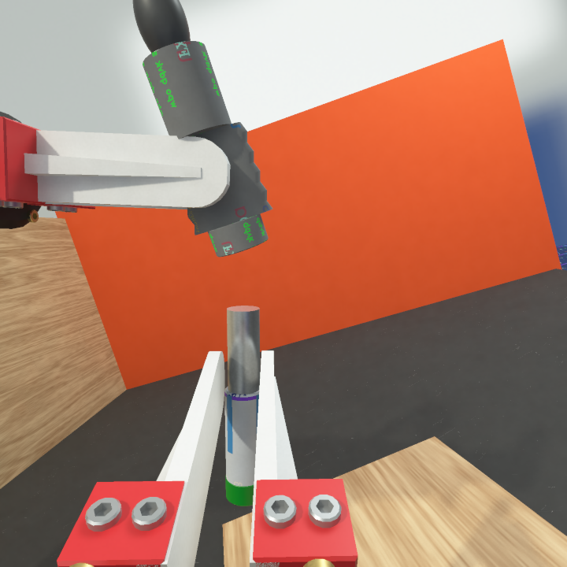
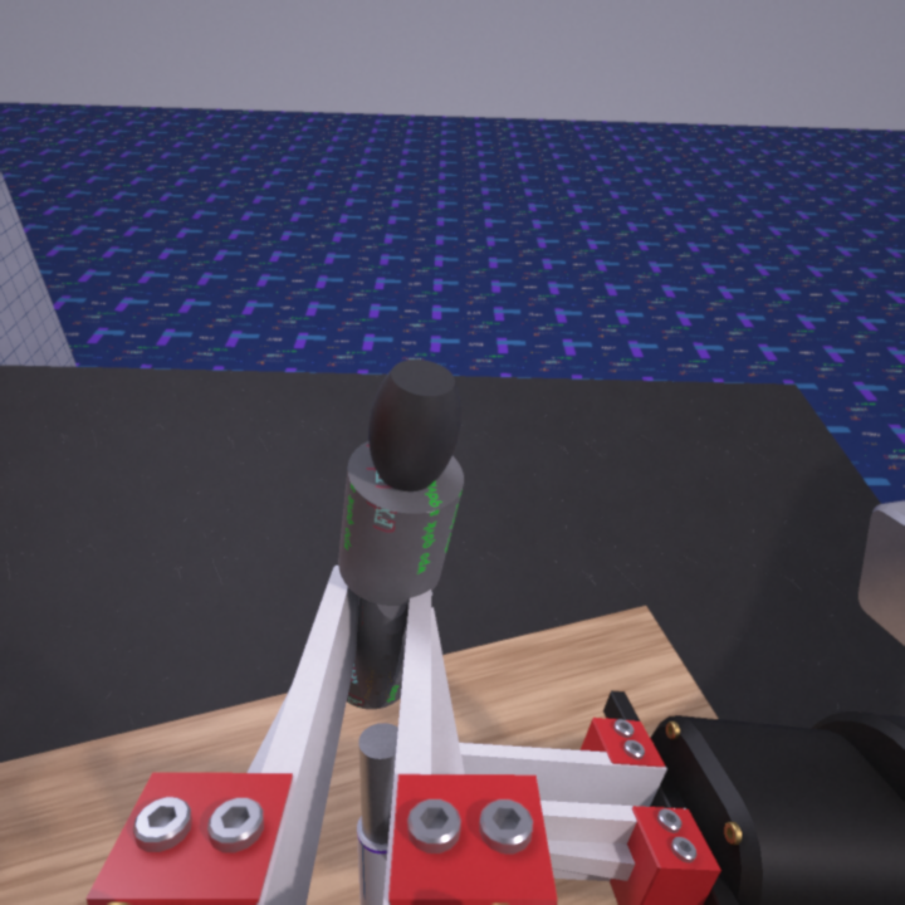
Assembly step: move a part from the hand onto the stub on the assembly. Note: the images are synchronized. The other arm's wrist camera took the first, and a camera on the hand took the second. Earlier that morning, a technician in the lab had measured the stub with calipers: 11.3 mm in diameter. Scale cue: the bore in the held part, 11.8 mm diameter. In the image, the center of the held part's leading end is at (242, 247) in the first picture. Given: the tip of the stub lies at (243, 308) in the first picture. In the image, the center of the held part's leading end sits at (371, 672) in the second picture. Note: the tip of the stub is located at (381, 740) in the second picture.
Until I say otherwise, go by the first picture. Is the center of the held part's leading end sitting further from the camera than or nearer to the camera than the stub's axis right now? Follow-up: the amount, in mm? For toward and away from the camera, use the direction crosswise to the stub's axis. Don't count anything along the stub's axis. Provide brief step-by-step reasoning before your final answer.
The first picture: leading end at (242, 247), stub at (243, 308)
The second picture: leading end at (371, 672), stub at (381, 740)
Let g be the gap along the axis, d the offset away from the first picture's camera, and s the offset to the right in the first picture
s ≈ 0.1 mm
In the first picture it looks 20.8 mm out along the axis: 0.98 g + 0.18 d = 20.8
In the second picture it looks -2.2 mm across the axis (right is positive): -1.0 d - 0.1 s = -2.2
Solving: g = 20.8 mm, d = 2.2 mm
=> Further, 2.2 mm
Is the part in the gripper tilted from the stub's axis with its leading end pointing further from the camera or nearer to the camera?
Further
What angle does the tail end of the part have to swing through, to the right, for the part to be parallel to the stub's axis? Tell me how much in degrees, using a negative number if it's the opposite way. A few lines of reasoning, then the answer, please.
Leading end at (242, 247)
50 mm back along its center line: (189, 97)
If it were straight, that would be at (241, 94)
The difference has a component of 51.1 px to the left
At about 3.15 px/mm, that's 51.1 / 3.15 = 16.2 mm
Its tail end leans asin(16.2 / 50) = 19° that way, so its leading end points to the right
=> 19
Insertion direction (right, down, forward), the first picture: [0.00, 0.99, 0.12]
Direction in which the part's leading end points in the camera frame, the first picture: [0.31, 0.92, 0.23]
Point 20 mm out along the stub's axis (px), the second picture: (380, 674)
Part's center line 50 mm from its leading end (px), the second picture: (397, 522)
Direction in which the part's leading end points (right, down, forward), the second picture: [-0.17, 0.76, 0.63]
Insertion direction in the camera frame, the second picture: [-0.02, 0.93, 0.37]
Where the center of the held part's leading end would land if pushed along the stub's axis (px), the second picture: (372, 741)
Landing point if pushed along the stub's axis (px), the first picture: (243, 307)
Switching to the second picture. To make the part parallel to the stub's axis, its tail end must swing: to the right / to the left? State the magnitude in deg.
Left, 7°
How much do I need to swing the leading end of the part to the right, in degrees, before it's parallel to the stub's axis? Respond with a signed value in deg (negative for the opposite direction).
7
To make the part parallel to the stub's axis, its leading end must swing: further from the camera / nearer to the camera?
Nearer
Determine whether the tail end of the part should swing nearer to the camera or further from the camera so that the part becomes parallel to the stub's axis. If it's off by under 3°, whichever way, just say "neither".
Further
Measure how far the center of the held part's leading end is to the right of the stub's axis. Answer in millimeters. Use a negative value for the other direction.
-2.2
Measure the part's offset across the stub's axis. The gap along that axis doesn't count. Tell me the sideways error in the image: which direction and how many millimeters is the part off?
Left, 2.2 mm
